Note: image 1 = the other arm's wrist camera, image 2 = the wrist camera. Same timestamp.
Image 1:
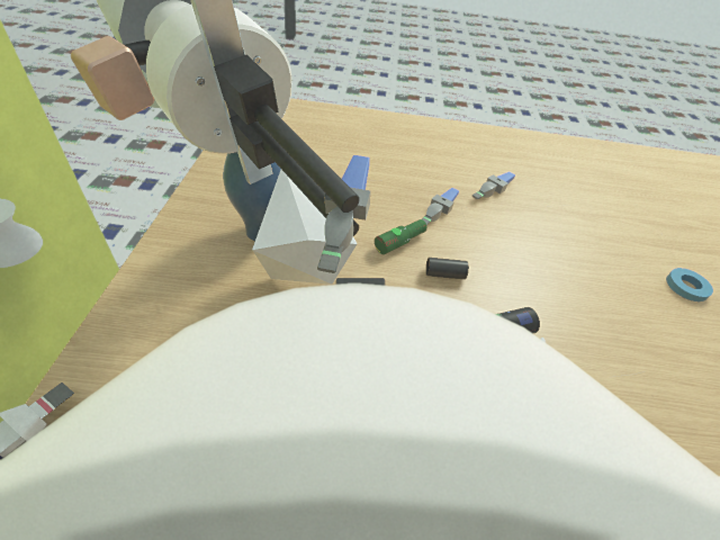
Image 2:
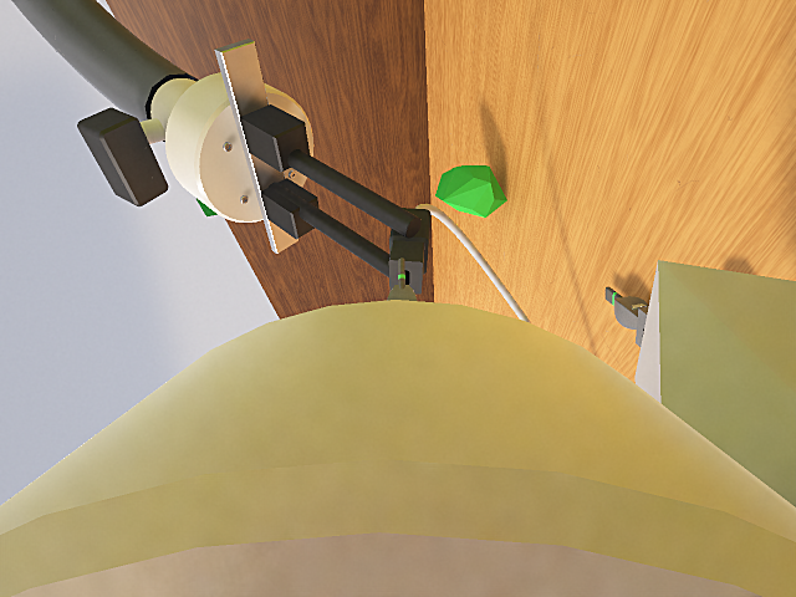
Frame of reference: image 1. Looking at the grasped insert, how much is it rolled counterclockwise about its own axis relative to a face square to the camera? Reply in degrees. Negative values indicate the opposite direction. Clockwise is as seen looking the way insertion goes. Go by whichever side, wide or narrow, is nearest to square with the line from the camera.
-13.0
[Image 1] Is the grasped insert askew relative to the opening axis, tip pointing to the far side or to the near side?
Near side
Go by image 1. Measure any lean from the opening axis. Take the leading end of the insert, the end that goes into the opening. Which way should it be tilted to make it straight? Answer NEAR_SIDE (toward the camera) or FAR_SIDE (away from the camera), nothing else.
FAR_SIDE
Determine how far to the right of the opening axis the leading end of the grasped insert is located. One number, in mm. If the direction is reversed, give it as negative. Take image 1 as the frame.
-15.1
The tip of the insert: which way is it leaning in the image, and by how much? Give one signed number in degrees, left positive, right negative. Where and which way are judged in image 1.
12.5°
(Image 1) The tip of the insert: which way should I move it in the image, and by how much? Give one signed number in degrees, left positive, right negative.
-12.5°
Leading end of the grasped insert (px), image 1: (326, 270)
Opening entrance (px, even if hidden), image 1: (360, 285)
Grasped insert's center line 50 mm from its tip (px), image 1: (352, 189)
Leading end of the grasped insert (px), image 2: (401, 263)
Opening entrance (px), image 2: (405, 277)
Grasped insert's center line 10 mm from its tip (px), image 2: (402, 284)
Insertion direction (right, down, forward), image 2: [0.10, -0.74, 0.66]
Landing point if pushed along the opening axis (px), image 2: (403, 252)
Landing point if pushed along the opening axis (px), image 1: (325, 284)
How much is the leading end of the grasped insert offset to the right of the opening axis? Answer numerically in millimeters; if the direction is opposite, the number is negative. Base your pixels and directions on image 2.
-2.4
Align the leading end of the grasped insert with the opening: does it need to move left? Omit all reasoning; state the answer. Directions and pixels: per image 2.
No
